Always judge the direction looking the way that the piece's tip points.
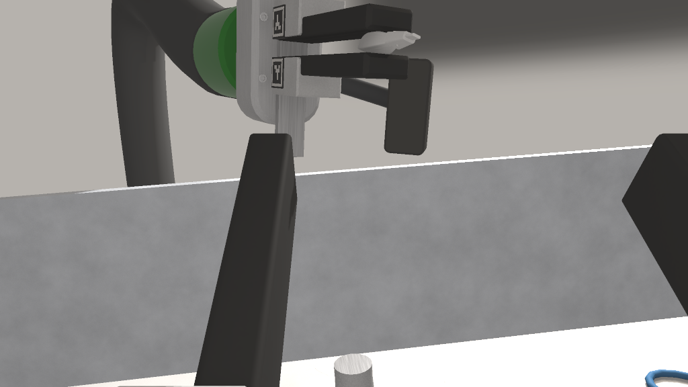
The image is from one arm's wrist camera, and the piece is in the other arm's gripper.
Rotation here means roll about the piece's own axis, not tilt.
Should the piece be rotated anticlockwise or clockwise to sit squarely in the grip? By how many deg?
clockwise, 18°
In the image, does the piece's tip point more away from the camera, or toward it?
toward
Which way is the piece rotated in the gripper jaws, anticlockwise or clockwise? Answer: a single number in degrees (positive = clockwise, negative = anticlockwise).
-18
